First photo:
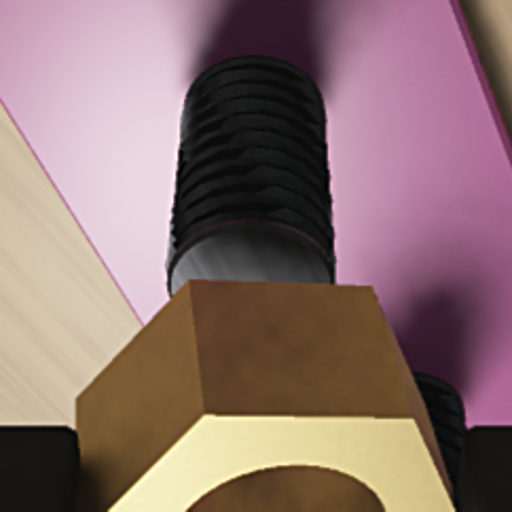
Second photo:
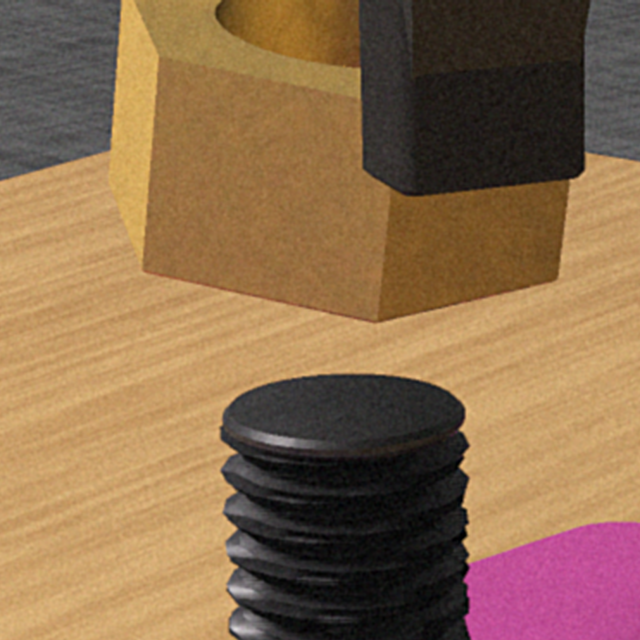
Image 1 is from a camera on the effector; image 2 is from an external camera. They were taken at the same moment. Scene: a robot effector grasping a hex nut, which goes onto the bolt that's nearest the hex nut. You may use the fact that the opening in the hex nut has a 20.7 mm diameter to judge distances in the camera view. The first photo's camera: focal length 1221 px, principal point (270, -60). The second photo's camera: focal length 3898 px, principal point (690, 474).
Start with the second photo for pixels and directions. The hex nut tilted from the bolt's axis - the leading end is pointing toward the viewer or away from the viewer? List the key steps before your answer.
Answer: If it were straight, the hex nut would be seen about 75° from end-on
It's seen about 69° from end-on
Its rear end leans 75 - 69 = 6° toward the viewer, so its leading end points away from the viewer
Answer: Away
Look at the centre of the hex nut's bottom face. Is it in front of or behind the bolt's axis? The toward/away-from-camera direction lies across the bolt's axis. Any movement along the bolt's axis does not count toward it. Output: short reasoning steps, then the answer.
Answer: The second photo: leading end at (330, 233), bolt at (344, 406)
The first photo: leading end at (254, 399), bolt at (250, 288)
Let g be the gap along the axis, d the offset away from the second photo's camera, and s the offset to the right in the second photo
s ≈ -0.7 mm
In the second photo it looks 13.4 mm out along the axis: 0.96 g + 0.29 d = 13.4
In the first photo it looks 0.6 mm across the axis (right is positive): -0.94 d + 0.33 s = 0.6
Solving: g = 14.2 mm, d = -0.9 mm
Answer: In front
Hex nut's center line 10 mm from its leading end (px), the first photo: (267, 480)
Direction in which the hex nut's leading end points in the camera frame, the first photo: [-0.14, -0.45, 0.88]
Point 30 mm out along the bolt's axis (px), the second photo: (334, 31)
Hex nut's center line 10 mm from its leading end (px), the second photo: (342, 112)
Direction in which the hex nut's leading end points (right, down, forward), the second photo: [-0.13, 0.91, 0.40]
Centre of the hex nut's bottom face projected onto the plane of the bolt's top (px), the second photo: (335, 409)
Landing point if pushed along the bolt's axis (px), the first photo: (255, 294)
